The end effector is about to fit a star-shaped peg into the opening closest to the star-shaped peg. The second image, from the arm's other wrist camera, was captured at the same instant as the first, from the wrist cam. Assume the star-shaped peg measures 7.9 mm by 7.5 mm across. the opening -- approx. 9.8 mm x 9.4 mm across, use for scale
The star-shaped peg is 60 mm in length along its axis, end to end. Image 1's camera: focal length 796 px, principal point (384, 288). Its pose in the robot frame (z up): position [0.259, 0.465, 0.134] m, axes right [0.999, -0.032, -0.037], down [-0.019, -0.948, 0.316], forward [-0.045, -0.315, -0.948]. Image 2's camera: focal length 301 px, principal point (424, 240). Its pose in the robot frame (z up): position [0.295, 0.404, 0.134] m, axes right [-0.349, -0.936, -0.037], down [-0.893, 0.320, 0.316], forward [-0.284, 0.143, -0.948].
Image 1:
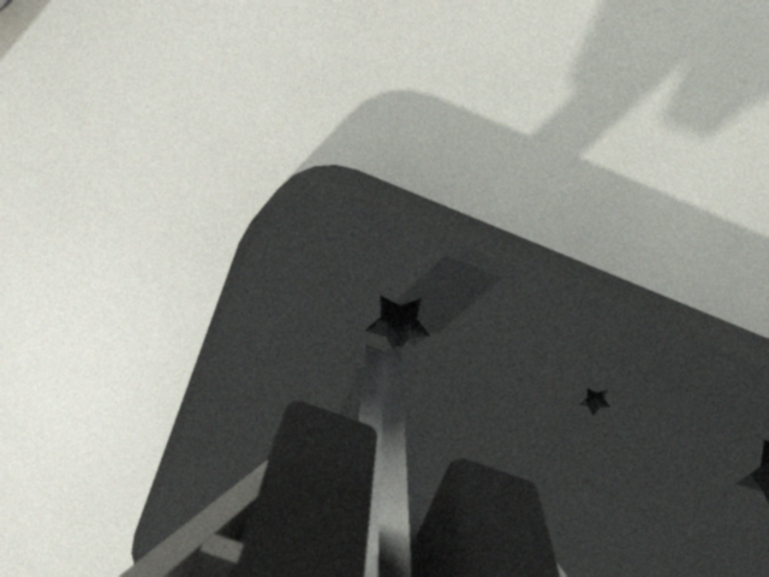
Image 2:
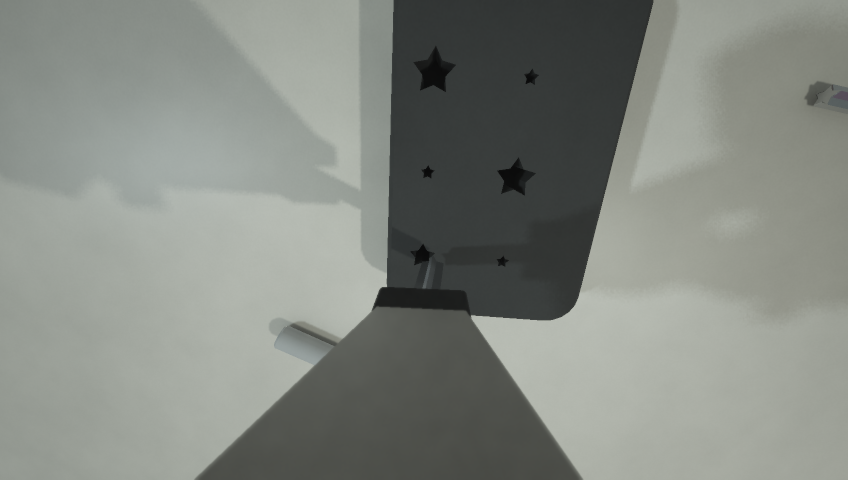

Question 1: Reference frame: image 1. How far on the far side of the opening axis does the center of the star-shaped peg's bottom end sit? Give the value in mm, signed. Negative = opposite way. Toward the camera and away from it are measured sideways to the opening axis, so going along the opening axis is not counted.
+3.8
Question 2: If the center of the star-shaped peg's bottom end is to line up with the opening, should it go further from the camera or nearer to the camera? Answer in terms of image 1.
nearer
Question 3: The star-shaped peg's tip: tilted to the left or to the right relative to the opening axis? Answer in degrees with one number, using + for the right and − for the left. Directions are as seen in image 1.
-1
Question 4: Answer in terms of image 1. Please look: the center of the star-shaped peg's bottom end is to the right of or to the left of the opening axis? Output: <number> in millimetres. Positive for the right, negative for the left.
-1.8
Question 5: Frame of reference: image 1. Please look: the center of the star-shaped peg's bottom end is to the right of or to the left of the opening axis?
left
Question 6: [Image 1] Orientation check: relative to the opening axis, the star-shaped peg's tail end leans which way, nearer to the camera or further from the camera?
nearer
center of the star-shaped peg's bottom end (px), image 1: (382, 366)
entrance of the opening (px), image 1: (398, 323)
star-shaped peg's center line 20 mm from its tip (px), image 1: (381, 426)
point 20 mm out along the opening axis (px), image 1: (395, 381)
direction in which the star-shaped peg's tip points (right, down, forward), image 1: [0.01, -0.25, 0.97]
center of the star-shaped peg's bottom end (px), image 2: (432, 265)
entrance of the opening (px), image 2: (422, 256)
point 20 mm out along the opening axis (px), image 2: (419, 278)
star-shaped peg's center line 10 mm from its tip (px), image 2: (430, 277)
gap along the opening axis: 7.3 mm
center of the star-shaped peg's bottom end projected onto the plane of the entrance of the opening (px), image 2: (432, 258)
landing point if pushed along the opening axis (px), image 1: (384, 346)
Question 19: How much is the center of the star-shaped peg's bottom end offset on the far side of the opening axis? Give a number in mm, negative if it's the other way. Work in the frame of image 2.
+0.5
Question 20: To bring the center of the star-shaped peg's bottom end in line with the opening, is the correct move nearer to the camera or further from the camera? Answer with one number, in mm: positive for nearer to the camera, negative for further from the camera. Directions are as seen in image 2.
+0.5
